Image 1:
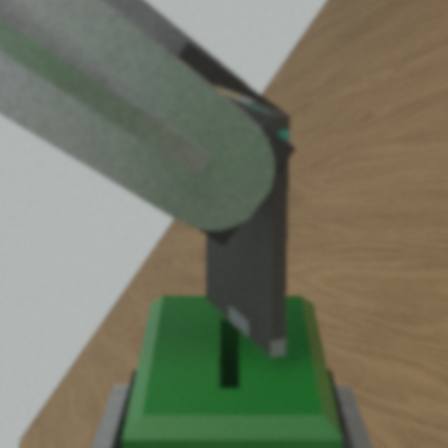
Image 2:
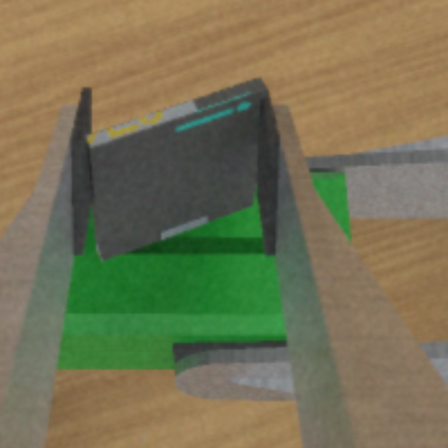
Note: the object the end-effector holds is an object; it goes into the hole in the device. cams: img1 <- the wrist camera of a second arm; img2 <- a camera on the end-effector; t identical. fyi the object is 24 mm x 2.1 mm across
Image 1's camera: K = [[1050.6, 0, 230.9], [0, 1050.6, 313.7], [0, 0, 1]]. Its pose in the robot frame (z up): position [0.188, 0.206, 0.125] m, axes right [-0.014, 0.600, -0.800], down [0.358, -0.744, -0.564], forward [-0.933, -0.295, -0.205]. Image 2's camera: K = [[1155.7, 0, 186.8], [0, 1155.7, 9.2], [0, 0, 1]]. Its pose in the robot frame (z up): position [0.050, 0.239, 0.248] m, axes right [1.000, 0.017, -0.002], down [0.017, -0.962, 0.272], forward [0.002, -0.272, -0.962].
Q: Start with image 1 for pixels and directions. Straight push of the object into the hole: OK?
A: No. Turn the object 22 deg clockwise, as seen from its tail end. Move the object 1.9 mm to the left and 4.4 mm nearer to the camera. Then slide it straight in.

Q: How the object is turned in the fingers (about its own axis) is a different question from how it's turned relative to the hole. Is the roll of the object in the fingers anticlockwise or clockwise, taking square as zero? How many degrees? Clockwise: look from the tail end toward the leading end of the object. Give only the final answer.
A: anticlockwise, 22 deg

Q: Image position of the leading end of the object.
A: x=242, y=326

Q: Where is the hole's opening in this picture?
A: x=229, y=350

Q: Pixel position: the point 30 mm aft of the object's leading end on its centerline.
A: x=243, y=114

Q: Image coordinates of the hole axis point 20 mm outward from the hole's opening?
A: x=229, y=211

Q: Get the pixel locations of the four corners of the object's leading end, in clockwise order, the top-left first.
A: x=205, y=300, x=218, y=298, x=285, y=355, x=270, y=358

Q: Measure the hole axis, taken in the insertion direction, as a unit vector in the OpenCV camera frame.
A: [0.00, 0.93, 0.36]

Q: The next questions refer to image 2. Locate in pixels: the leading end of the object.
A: x=176, y=227

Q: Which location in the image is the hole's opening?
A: x=205, y=245

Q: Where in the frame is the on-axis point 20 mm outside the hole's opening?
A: x=209, y=179

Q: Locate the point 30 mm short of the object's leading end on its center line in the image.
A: x=177, y=119

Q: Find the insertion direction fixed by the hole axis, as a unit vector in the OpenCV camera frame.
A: [-0.01, 0.61, 0.79]

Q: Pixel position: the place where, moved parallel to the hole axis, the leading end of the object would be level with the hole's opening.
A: x=176, y=233

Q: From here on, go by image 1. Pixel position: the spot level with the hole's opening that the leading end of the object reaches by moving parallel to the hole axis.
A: x=242, y=338
